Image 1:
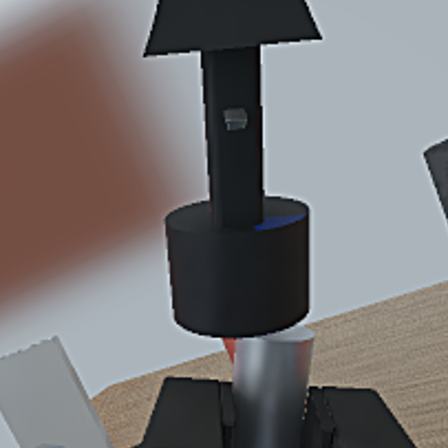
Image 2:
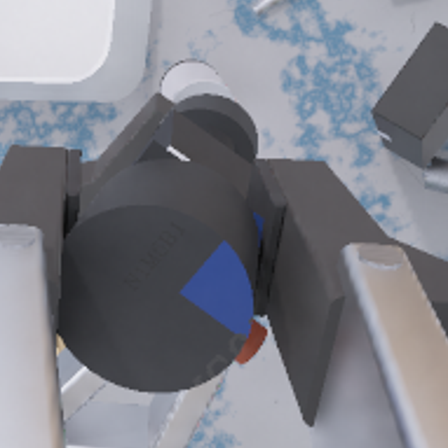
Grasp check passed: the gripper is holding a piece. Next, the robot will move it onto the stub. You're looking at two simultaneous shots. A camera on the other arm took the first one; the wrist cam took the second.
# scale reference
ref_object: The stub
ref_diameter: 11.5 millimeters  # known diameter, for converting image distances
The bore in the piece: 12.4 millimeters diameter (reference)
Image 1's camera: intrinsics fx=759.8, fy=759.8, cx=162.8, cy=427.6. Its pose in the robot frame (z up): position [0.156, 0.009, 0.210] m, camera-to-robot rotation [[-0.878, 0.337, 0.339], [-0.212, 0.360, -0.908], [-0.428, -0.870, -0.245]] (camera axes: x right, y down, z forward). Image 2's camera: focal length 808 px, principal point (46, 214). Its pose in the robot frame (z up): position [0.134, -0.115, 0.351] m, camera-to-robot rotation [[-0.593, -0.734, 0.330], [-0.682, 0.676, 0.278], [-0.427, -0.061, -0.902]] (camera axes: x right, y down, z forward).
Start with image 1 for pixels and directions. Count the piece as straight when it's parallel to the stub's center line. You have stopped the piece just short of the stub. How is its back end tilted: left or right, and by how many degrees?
Left, 7.0°
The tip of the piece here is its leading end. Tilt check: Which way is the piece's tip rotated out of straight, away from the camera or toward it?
The tip is rotated 8.4° away from the camera.
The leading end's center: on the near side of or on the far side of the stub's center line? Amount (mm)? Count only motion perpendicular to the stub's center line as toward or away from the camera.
0.0 mm
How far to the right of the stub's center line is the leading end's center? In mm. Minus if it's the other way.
-5.3
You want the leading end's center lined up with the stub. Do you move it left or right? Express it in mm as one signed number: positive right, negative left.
+5.3
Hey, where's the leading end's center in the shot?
(240, 312)
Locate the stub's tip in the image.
(275, 330)
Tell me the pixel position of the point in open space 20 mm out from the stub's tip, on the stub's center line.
(290, 190)
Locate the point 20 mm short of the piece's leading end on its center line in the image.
(234, 172)
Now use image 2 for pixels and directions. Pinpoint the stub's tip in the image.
(225, 157)
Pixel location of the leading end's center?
(206, 142)
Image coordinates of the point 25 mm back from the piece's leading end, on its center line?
(193, 178)
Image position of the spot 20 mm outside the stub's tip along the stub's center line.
(238, 183)
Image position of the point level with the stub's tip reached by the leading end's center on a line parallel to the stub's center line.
(205, 140)
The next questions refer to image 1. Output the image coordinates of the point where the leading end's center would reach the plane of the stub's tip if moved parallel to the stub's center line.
(239, 327)
